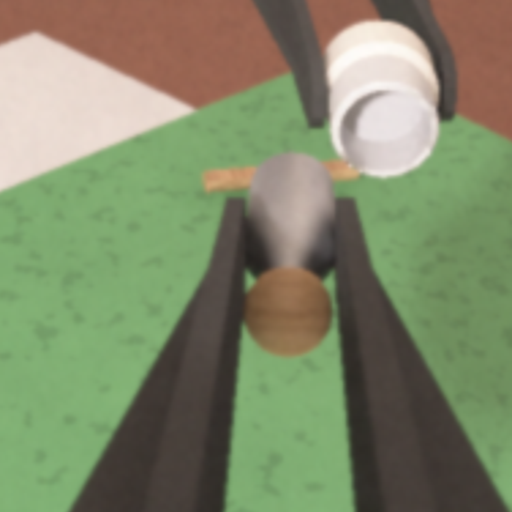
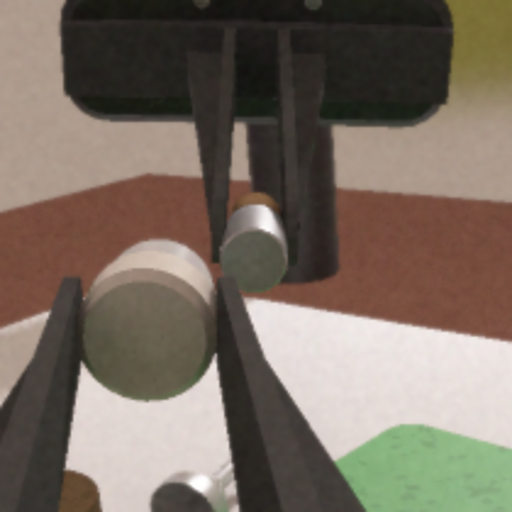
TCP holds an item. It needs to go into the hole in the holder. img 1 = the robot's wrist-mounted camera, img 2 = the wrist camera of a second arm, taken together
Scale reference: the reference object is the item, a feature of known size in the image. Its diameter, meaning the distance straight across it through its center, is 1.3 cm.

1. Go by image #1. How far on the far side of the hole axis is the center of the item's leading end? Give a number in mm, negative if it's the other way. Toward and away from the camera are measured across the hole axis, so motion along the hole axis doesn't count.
-2
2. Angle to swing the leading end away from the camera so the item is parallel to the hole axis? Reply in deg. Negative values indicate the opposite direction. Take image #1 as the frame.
-2
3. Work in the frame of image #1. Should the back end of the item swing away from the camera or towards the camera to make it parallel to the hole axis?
away
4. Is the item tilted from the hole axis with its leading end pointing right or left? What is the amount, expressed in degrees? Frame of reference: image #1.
right, 1 deg
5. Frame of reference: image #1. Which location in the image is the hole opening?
(385, 131)
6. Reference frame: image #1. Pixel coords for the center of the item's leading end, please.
(292, 188)
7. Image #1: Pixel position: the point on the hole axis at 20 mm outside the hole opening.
(395, 194)
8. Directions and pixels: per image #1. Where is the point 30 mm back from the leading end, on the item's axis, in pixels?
(288, 305)
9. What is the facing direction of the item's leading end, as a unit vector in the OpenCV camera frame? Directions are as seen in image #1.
[0.03, -0.47, 0.88]
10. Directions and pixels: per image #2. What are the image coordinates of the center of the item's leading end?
(253, 261)
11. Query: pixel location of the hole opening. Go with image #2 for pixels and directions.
(160, 290)
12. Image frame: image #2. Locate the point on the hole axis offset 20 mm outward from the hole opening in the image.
(170, 259)
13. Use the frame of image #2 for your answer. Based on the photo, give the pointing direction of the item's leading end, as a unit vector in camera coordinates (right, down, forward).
[-0.13, 0.25, -0.96]
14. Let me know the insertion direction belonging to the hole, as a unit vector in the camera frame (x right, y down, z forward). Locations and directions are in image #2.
[-0.11, 0.23, -0.97]
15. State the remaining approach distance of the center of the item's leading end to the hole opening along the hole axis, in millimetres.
19 mm
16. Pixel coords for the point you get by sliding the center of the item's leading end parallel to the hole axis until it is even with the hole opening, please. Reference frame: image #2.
(252, 291)
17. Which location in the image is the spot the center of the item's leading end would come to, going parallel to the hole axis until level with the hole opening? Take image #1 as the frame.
(292, 129)
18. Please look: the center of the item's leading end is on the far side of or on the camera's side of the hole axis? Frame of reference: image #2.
camera's side
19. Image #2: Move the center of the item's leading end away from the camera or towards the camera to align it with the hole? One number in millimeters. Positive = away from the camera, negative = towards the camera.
3
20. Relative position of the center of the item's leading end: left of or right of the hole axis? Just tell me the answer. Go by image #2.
right
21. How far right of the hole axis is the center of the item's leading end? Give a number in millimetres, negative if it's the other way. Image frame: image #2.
16
